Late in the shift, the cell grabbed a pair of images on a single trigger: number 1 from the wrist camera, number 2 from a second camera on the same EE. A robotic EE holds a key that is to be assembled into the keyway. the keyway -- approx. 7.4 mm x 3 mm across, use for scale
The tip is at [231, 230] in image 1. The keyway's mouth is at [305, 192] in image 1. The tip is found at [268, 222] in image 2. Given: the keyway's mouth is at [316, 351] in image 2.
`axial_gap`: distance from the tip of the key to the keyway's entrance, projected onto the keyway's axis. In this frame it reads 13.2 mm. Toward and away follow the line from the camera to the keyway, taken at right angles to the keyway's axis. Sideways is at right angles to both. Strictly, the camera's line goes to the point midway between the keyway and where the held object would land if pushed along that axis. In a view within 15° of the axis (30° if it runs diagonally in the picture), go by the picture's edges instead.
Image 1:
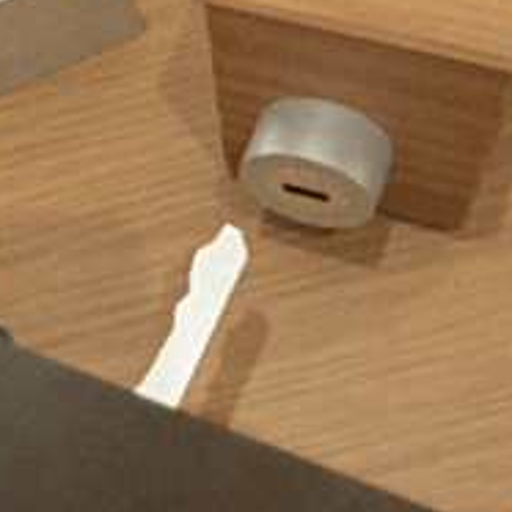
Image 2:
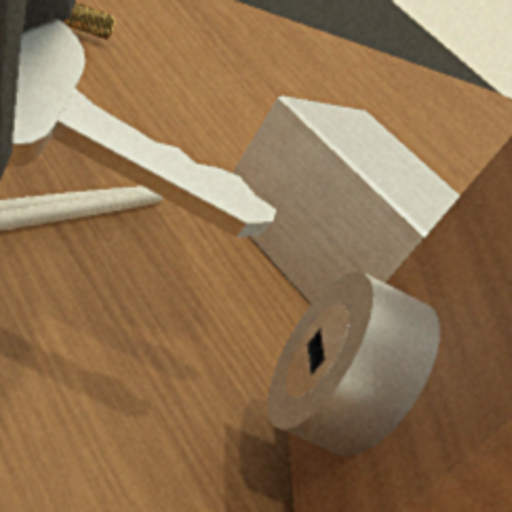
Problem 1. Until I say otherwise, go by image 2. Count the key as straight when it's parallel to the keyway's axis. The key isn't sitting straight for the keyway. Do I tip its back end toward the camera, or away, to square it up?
Toward
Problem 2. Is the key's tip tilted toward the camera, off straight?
Yes.
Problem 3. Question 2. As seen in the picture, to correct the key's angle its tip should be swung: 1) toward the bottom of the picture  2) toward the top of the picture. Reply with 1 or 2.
2
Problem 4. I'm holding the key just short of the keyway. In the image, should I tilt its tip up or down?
Up
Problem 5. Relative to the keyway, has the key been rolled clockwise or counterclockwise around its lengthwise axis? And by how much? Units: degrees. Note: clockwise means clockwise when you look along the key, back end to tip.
clockwise, 17°
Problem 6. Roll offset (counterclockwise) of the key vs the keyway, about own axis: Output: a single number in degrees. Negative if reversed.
-17
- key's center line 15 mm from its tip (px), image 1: [188, 319]
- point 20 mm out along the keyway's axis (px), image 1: [263, 307]
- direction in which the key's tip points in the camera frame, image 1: [0.42, -0.89, 0.17]
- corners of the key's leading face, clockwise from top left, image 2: [276, 209], [272, 221], [261, 235], [264, 224]
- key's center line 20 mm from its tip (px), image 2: [128, 146]
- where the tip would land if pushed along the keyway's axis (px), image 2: [357, 266]
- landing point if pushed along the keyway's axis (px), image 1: [261, 151]
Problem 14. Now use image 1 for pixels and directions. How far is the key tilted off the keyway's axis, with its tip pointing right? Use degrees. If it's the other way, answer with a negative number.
5
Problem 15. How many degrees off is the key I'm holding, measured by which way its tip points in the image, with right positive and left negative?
5°
